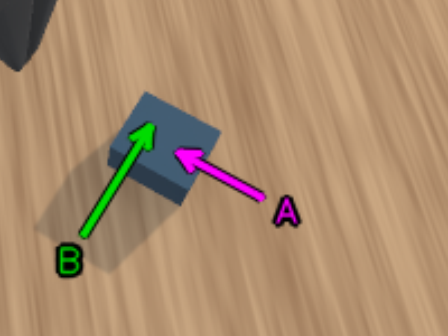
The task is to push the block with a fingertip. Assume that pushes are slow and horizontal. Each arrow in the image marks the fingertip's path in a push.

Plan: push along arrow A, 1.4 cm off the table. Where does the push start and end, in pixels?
From [260, 197] to [179, 153]

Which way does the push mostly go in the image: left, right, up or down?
left

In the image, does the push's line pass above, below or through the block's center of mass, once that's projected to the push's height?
Through it

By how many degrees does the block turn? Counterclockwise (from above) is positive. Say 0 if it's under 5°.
0
